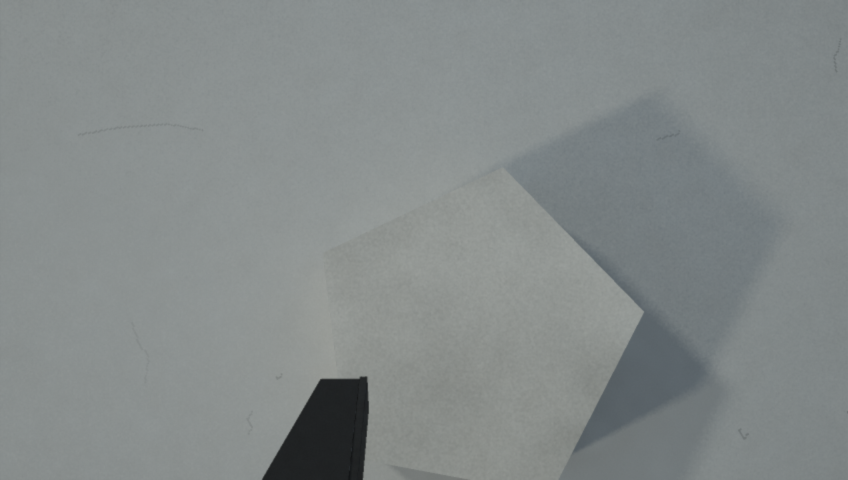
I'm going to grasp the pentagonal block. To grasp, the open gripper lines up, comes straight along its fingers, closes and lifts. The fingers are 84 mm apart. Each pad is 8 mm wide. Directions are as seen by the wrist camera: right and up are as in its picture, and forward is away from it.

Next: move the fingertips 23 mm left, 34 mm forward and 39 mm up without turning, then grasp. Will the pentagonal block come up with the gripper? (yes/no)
no

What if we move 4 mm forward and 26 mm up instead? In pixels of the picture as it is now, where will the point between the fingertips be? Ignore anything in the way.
(605, 242)
